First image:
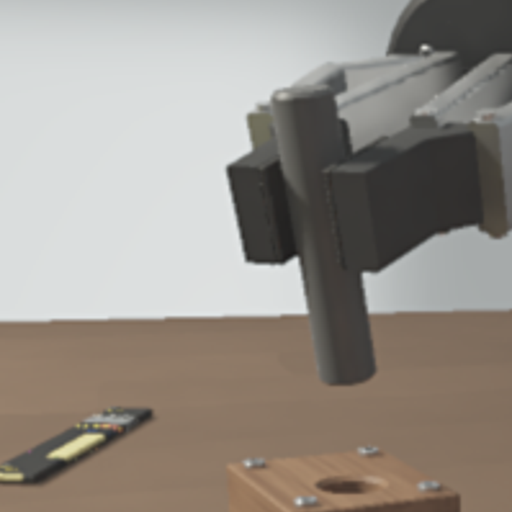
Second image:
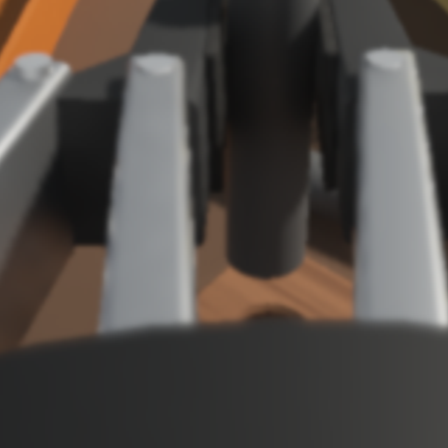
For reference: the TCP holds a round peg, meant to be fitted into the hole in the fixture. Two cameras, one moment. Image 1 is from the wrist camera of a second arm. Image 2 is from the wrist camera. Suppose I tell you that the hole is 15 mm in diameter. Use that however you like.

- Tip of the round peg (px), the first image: (348, 378)
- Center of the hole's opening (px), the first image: (351, 484)
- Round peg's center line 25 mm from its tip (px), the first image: (331, 272)
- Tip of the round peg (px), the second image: (265, 257)
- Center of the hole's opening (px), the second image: (267, 338)
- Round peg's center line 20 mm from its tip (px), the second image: (267, 166)
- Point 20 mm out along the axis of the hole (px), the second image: (266, 277)
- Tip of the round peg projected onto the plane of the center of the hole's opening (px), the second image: (267, 339)
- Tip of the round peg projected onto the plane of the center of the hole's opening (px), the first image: (352, 484)

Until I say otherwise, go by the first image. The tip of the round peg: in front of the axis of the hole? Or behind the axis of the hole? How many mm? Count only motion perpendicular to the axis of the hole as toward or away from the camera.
0 mm

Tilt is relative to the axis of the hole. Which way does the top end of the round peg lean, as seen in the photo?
Left

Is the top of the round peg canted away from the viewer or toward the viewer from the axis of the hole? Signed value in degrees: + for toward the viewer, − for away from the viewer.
+7

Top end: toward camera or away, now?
toward

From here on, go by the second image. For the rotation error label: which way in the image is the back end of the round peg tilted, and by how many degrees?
Right, 2°

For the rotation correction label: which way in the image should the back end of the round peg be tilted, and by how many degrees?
Left, 2°
